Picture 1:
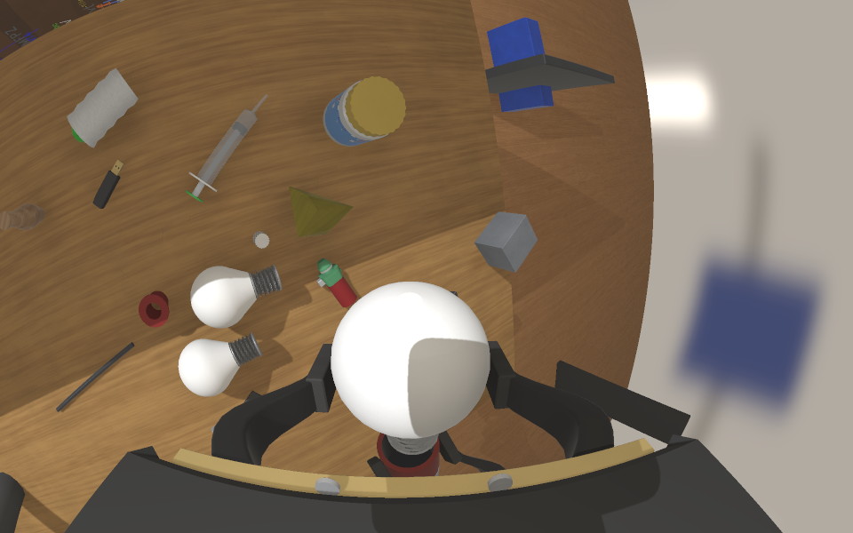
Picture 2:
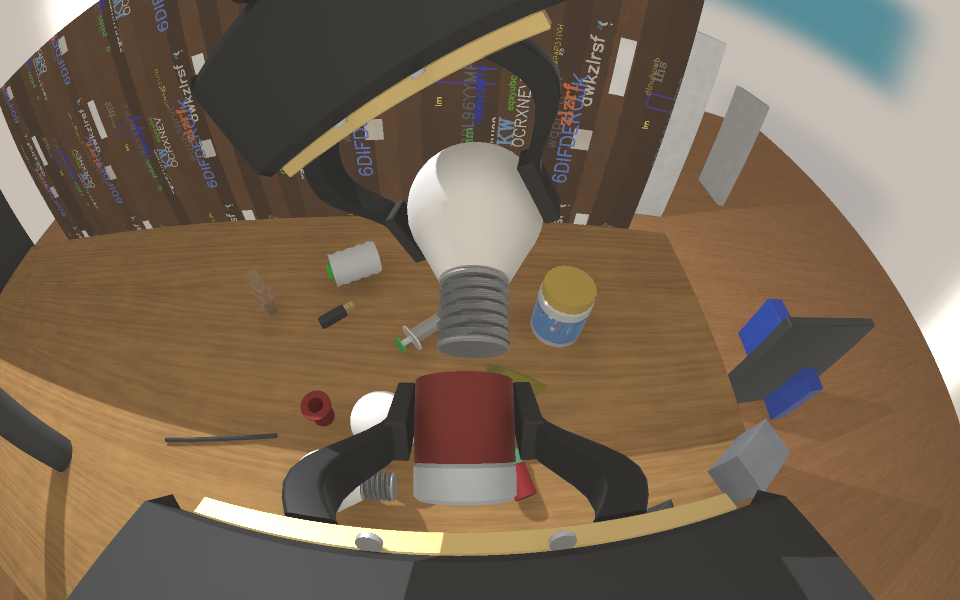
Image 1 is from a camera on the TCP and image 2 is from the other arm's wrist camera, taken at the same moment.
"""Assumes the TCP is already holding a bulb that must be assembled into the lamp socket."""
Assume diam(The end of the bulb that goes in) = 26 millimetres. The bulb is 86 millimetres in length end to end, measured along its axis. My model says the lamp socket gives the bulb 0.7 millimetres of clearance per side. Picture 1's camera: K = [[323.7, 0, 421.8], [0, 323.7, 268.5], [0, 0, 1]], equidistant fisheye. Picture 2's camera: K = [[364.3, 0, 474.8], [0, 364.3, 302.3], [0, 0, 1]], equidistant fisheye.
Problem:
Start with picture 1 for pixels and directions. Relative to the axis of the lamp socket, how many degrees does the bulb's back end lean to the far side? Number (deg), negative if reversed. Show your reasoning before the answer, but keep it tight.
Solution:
If it were straight, the bulb would be seen about 27° from end-on
It's seen about 26° from end-on
Its back end leans 27 - 26 = 1° to the near side, so its leading end points to the far side
So: -1
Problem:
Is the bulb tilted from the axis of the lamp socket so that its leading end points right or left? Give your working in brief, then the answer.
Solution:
Leading end at (412, 433)
50 mm back along its center line: (410, 374)
If it were straight, that would be at (404, 372)
The difference has a component of 6.0 px right
At about 2.67 px/mm, that's 6.0 / 2.67 = 2.2 mm
Its back end leans asin(2.2 / 50) = 3° that way, so its leading end points left
So: left
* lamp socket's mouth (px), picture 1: (407, 444)
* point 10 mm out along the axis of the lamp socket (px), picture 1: (406, 436)
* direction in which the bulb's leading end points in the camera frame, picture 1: [-0.01, 0.82, 0.57]
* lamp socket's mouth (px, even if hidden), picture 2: (464, 382)
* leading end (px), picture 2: (472, 350)
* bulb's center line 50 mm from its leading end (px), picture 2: (475, 227)
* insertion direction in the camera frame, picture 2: [0.01, 0.91, -0.41]
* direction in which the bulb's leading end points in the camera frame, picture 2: [-0.02, 0.93, -0.38]
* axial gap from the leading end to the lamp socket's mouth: 11.1 mm
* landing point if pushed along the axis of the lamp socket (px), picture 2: (473, 382)
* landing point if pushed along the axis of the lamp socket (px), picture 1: (413, 442)
